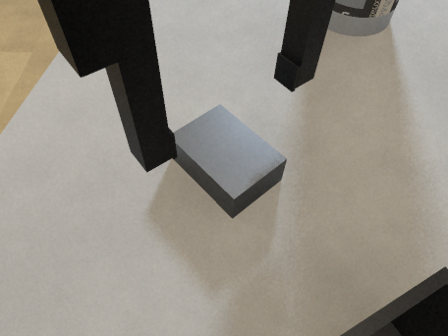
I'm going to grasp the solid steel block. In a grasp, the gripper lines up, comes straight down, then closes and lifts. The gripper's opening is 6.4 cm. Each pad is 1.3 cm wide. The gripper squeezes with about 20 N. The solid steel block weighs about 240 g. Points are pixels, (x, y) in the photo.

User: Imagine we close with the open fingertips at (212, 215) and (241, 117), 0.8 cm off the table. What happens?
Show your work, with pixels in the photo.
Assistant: Way in: clear.
The fingers overlap it by 1.1 cm from their tips.
Width at the pads: 3.9 cm
Once gripped, the pads press on it about 15° from head-on.
Weight: about 240 g
Center of mass: (225, 158), 0.2 cm horizontally from the middle of where it's gripped
The pads can hold that.
Answer: It's held firmly, and lifts cleanly.
